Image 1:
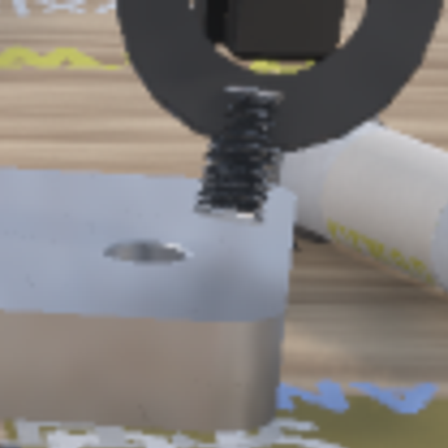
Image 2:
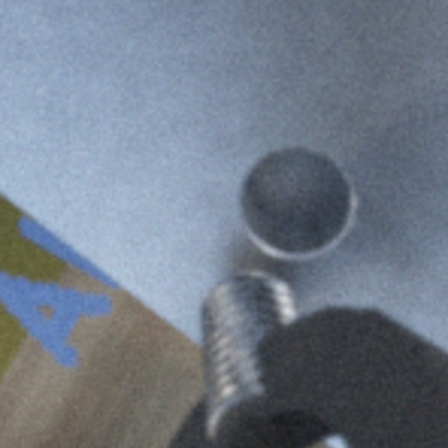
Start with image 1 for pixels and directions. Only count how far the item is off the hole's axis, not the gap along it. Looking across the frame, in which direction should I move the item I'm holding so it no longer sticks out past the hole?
To the left.
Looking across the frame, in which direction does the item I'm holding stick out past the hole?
To the right.
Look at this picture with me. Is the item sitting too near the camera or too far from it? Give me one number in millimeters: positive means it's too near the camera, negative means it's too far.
-1.8 mm
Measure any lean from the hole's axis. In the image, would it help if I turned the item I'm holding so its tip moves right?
Yes
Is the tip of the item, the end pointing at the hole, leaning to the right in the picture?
No
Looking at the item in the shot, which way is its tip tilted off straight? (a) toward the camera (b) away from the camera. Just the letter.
a
